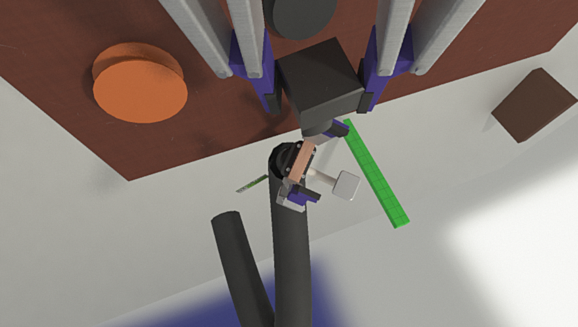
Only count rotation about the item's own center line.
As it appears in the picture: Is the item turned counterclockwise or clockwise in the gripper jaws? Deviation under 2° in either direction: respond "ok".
Counterclockwise

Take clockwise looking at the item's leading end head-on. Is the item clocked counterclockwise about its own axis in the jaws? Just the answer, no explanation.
No

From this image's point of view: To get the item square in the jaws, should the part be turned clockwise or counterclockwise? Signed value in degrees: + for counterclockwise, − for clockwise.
-24

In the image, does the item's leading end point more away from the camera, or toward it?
Away
